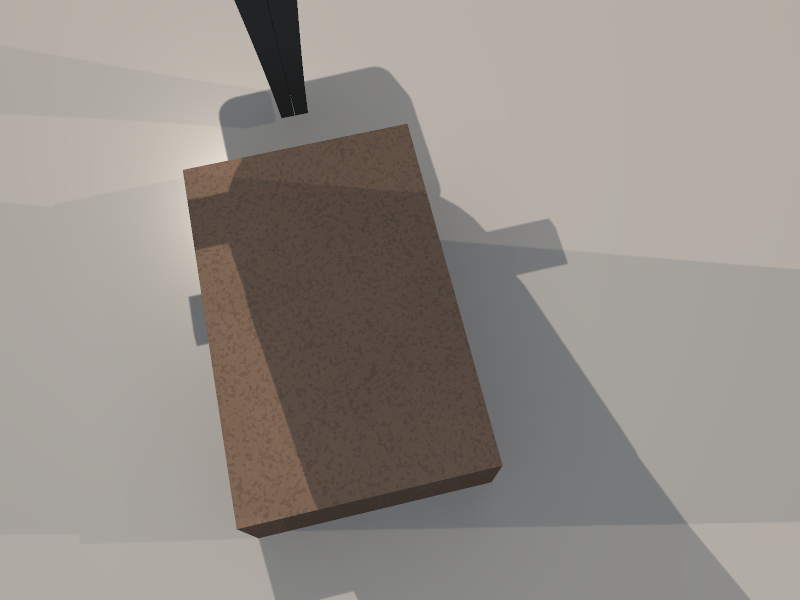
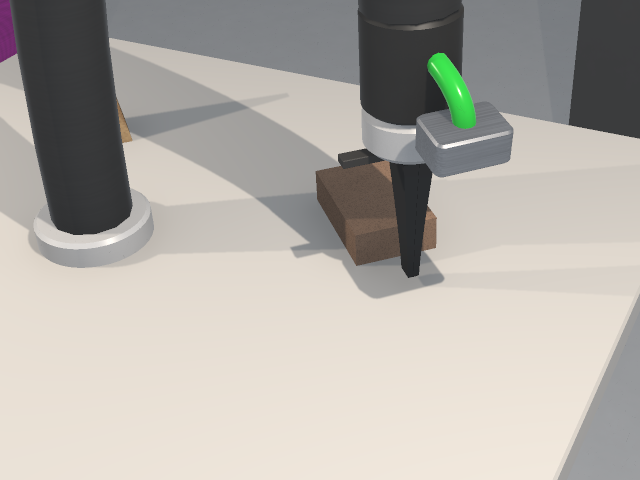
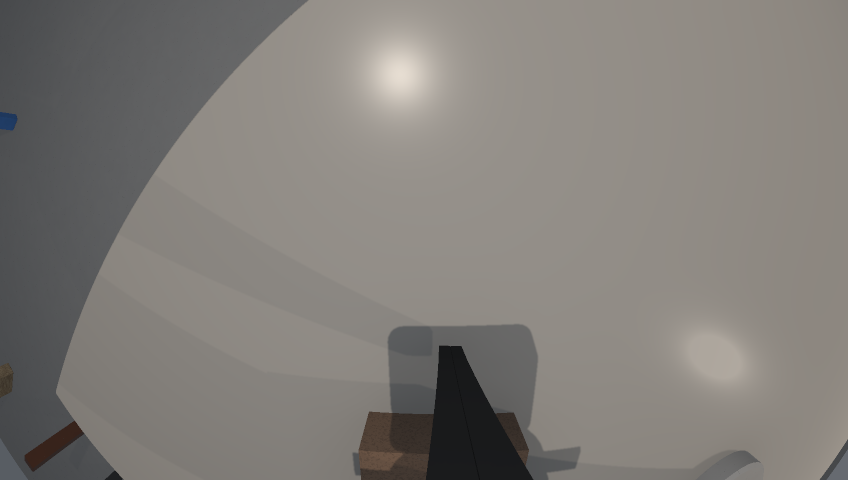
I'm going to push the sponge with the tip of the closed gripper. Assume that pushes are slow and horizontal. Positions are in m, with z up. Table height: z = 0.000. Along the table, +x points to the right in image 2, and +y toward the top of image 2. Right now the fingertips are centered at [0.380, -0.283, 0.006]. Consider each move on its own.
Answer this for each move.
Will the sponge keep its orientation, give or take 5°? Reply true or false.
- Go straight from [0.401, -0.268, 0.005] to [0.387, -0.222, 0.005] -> false
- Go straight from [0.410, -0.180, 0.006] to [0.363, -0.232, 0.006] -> false
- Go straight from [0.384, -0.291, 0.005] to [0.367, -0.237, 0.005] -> true
